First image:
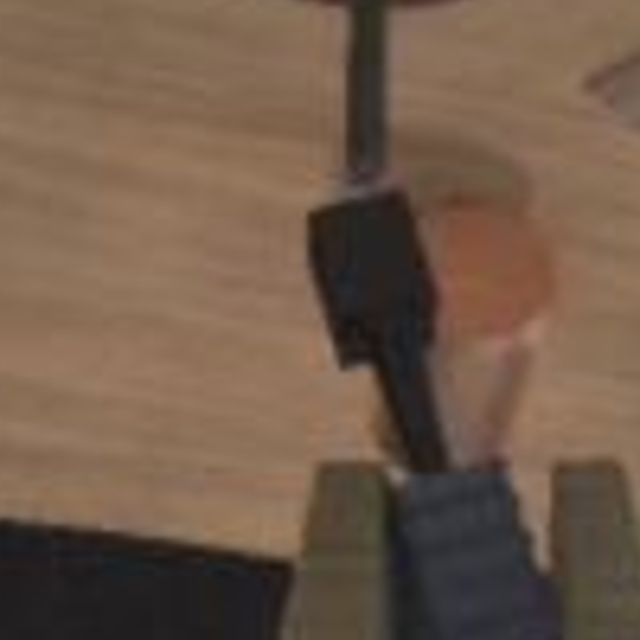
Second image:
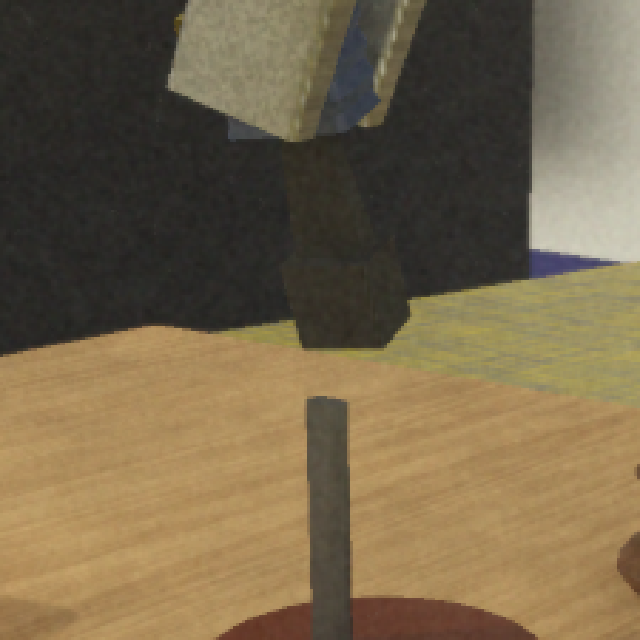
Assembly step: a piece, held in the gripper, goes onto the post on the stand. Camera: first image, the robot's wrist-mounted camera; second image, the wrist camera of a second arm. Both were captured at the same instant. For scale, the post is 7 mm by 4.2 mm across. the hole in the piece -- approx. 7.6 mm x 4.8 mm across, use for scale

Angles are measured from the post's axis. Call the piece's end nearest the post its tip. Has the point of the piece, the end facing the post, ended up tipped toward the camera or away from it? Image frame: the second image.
Away from it
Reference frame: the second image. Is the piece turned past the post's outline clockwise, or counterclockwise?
counterclockwise
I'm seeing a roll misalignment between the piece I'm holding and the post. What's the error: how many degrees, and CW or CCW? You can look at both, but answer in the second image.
15° CCW
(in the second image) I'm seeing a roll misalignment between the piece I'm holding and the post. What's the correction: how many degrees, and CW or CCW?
15° CW
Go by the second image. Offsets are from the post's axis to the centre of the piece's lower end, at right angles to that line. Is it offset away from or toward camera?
Toward
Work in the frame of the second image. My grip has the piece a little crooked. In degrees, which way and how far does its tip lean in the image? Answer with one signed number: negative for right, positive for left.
-12°
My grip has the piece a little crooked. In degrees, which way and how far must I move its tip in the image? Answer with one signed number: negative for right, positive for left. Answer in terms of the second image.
12°
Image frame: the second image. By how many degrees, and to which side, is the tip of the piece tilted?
12° to the right
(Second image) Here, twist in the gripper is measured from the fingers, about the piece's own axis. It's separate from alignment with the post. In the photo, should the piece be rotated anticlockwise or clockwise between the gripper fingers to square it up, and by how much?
It should be rotated 5° anticlockwise between the fingers.
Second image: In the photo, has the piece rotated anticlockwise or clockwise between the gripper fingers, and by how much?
It has rotated 5° clockwise between the fingers.
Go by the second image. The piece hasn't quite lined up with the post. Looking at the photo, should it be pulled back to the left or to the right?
It should be pulled back to the left.
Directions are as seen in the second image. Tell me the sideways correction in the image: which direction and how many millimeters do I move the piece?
Left, 5 mm
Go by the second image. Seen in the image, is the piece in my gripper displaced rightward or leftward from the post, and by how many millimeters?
Rightward, 5 mm
